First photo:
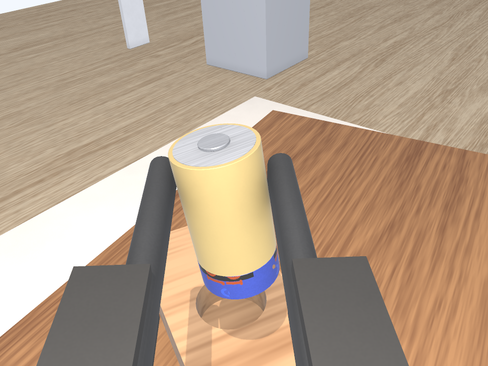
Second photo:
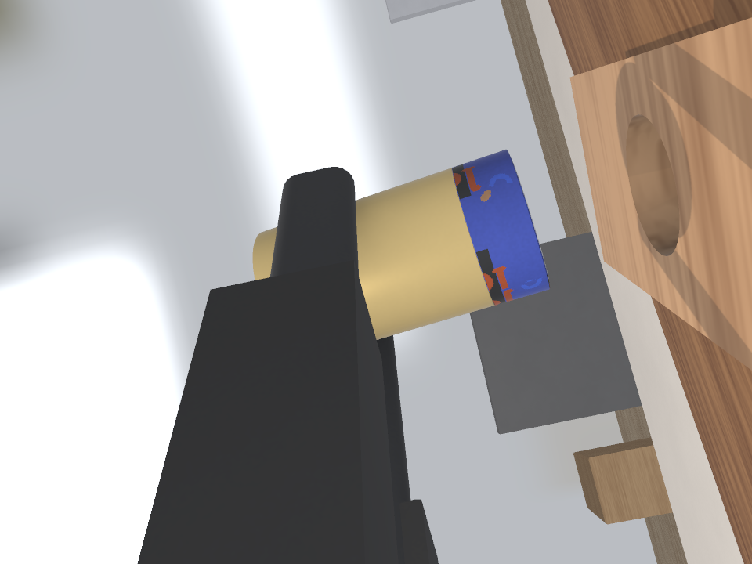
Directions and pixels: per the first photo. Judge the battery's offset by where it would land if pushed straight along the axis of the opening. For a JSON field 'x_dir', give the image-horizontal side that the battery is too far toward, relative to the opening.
right

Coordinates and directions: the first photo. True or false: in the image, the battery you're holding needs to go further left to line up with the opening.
True

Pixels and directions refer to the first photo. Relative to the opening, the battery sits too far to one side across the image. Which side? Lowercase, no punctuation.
right

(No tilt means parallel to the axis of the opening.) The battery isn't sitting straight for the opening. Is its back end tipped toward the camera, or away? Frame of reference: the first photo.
Away

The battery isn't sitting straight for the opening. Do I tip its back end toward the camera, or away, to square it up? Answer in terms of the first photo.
Toward

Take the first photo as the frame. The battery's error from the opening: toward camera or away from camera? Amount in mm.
Toward camera, 11.1 mm.

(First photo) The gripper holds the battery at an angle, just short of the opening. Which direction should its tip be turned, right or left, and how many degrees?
Left, 6 degrees
